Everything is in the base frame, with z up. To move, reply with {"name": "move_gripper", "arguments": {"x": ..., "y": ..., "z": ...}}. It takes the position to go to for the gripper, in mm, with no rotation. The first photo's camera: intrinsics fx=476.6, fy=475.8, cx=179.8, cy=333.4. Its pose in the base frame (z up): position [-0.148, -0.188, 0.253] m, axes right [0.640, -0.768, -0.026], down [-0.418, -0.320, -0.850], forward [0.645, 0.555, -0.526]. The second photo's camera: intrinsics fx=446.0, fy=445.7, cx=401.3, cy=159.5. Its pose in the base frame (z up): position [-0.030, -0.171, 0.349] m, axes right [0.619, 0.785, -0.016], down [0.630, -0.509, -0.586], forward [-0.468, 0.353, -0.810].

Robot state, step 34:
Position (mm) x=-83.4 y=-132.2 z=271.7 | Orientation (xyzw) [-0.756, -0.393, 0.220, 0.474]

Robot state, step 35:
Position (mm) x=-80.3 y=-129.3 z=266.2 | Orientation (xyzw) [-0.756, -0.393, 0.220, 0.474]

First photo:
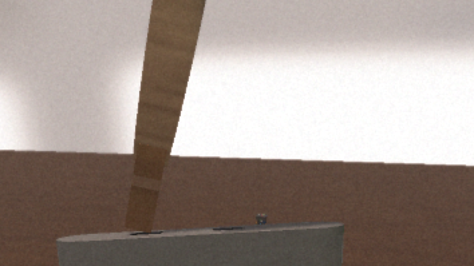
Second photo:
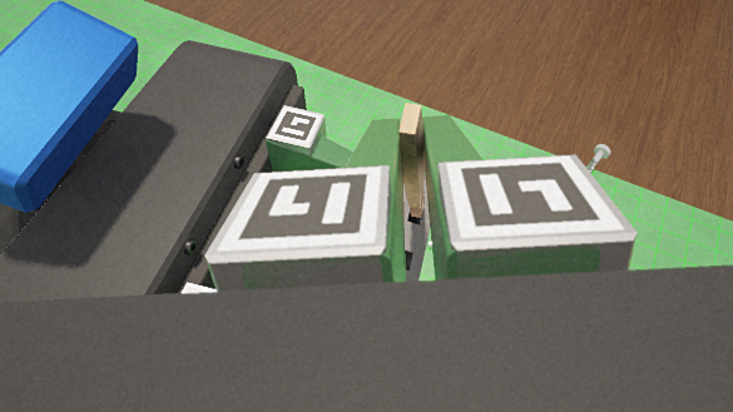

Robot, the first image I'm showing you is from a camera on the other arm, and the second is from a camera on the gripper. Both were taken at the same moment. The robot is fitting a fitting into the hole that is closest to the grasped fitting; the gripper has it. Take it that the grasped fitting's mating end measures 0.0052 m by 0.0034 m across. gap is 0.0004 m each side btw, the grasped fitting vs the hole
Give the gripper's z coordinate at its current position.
266.2 mm
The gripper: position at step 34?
x=-83.4 y=-132.2 z=271.7
